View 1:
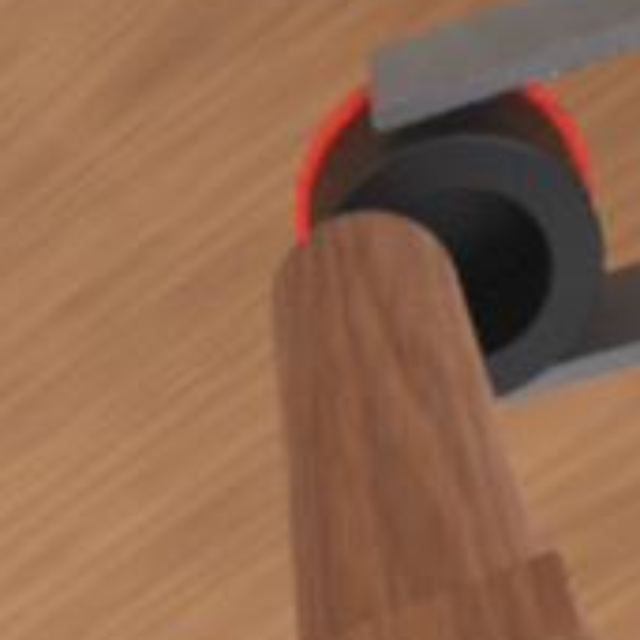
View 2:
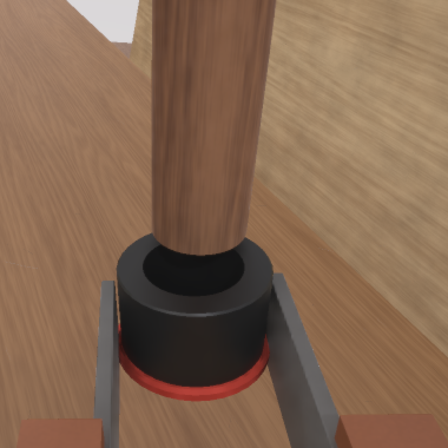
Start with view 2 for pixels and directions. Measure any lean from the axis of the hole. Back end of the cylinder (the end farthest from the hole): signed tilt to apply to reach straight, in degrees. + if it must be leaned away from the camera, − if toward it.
2°
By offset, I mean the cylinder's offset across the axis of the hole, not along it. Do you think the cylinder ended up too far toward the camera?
No
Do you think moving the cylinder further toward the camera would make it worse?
No
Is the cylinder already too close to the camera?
No
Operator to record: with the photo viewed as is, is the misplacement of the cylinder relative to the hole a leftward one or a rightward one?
Rightward
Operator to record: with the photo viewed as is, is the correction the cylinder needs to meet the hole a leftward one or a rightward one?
Leftward
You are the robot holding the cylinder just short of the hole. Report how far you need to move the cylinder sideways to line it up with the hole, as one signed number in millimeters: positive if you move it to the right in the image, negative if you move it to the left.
-1 mm
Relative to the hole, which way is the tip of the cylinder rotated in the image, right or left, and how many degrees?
Left, 2 degrees
